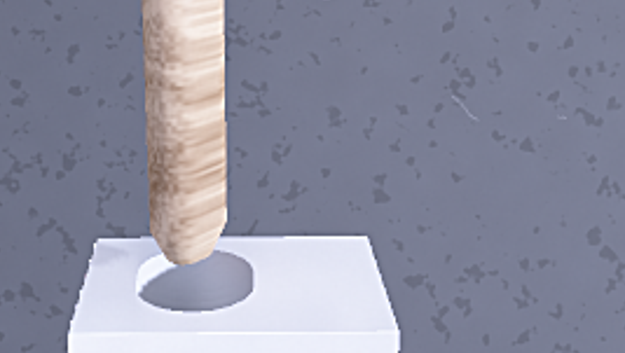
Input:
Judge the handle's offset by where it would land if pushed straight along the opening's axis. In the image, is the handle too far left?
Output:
Yes
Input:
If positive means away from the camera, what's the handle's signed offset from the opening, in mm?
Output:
+1.6 mm
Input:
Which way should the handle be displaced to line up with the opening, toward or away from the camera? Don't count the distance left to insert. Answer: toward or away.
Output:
toward
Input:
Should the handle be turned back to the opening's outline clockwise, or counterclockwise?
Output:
counterclockwise
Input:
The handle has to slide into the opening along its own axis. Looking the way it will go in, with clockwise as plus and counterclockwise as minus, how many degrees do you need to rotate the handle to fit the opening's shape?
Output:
-41°
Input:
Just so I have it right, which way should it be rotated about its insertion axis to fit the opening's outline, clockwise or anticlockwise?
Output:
Anticlockwise
